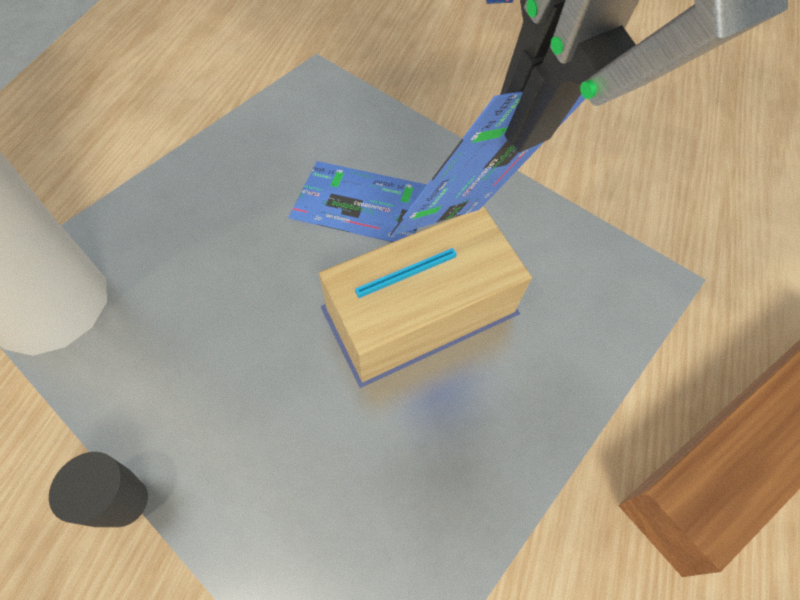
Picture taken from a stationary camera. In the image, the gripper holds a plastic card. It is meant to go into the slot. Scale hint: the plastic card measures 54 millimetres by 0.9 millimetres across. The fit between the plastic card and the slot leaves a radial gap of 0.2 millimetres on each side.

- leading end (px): [436, 221]
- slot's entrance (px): [406, 270]
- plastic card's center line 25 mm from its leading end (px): [463, 191]
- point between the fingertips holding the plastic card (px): [522, 125]
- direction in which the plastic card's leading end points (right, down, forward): [-0.39, 0.40, 0.83]
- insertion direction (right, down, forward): [-0.03, 0.44, 0.90]
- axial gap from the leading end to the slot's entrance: 35.8 mm
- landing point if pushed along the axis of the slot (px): [430, 260]
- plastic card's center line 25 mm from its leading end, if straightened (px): [441, 188]
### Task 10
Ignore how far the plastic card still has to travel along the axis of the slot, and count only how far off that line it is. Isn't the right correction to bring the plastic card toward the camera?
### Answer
Yes
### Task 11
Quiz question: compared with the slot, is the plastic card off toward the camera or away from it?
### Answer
Away from it
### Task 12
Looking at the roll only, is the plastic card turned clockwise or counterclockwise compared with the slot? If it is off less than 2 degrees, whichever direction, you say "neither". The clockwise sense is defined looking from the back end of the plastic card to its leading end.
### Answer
counterclockwise
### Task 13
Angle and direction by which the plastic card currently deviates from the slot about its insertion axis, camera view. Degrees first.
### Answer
4° counterclockwise
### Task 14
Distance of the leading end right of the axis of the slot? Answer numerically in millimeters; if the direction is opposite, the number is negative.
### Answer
11.7
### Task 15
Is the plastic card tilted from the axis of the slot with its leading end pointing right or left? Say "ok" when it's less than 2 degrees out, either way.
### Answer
left
